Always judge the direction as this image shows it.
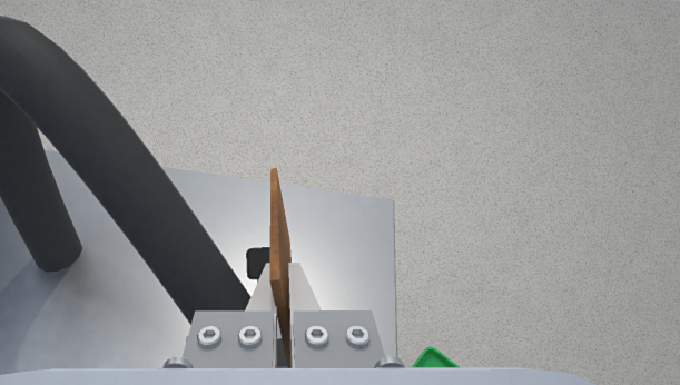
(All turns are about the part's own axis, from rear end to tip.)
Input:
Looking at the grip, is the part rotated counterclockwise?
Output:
Yes
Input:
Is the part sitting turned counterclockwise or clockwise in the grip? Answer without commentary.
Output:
Counterclockwise
